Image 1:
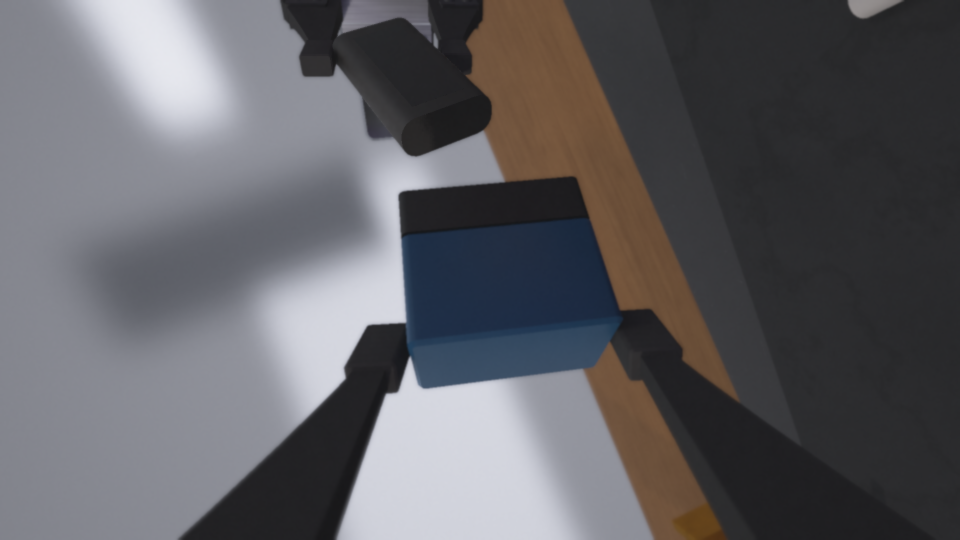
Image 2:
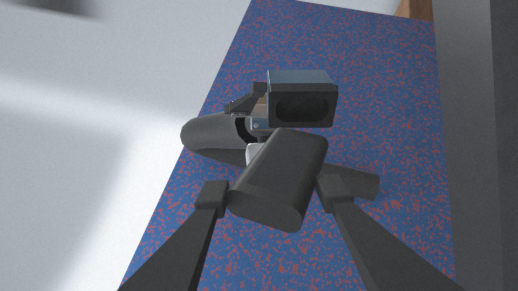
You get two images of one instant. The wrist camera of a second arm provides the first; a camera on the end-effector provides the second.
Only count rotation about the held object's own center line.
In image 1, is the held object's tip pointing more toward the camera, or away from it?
Toward
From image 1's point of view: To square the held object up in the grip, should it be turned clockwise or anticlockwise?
Clockwise
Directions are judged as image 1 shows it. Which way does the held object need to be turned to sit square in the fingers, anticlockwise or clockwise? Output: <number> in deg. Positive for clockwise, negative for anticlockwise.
5
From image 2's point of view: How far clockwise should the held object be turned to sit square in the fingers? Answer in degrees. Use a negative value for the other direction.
-5
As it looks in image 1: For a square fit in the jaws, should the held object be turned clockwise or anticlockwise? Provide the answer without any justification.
Clockwise
